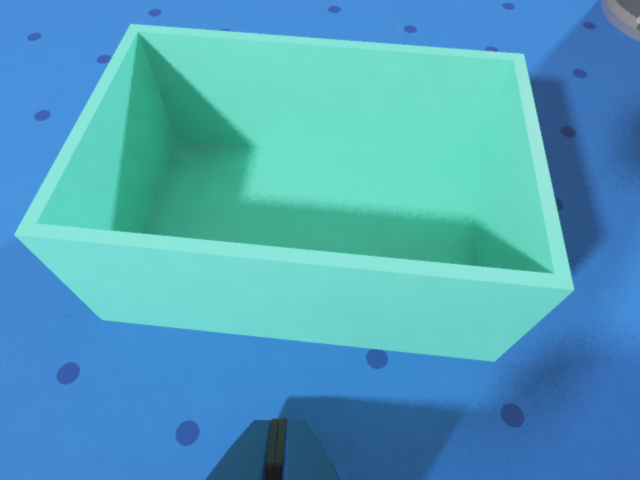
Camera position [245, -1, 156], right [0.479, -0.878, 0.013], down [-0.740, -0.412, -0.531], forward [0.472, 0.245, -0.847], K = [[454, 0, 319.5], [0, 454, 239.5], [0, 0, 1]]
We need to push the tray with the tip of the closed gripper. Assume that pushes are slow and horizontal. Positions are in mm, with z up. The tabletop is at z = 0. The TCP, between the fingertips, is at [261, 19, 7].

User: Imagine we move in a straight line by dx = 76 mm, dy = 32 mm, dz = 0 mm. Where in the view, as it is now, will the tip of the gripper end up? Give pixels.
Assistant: [309, 213]

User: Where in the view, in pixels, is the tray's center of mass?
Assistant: [309, 200]

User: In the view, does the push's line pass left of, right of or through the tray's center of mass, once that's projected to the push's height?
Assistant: Through it

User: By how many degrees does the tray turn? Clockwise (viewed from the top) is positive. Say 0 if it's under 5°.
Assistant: 0
